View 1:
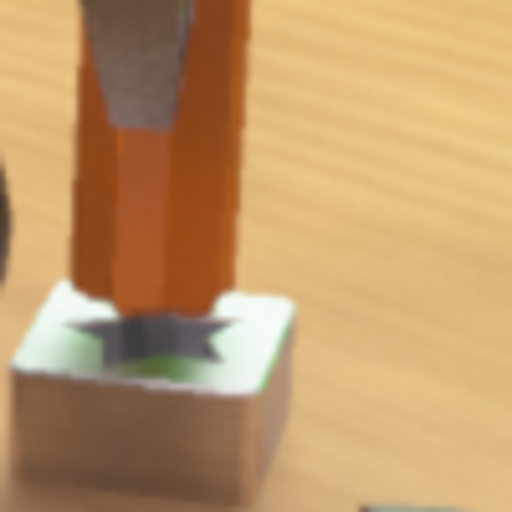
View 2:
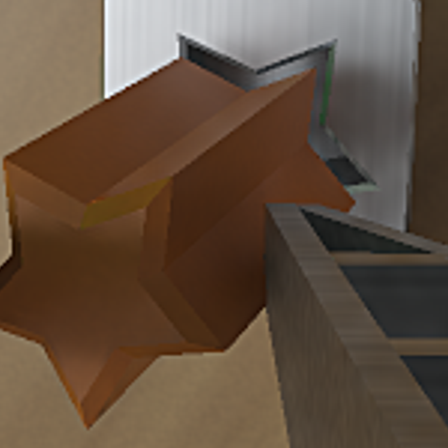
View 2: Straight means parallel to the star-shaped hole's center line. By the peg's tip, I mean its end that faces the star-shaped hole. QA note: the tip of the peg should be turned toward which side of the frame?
Left
